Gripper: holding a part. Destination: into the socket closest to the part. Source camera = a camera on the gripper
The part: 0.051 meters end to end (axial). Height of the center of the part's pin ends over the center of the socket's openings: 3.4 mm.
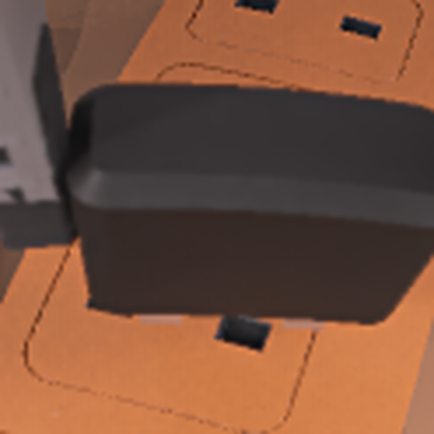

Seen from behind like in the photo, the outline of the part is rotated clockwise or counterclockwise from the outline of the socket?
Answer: counterclockwise
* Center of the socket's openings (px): (177, 314)
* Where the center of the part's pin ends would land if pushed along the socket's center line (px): (231, 326)
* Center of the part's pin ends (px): (231, 315)
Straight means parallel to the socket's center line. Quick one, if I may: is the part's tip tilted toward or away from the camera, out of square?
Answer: Away
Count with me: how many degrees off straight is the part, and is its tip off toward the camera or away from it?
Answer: 7 degrees, away from the camera.
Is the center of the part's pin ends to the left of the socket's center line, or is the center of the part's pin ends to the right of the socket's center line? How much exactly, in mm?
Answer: 8.6 mm right
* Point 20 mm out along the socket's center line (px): (174, 245)
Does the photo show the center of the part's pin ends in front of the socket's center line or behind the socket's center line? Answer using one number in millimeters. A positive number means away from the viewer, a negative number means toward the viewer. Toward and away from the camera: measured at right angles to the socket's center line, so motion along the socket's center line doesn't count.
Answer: -2.2
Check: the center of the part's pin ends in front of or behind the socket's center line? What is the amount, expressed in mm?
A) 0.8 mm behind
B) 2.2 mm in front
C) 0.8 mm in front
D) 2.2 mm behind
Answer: B
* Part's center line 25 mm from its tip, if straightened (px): (239, 224)
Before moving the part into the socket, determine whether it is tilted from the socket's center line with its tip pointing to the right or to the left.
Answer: Left
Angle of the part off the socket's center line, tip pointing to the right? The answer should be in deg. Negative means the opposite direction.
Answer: -3
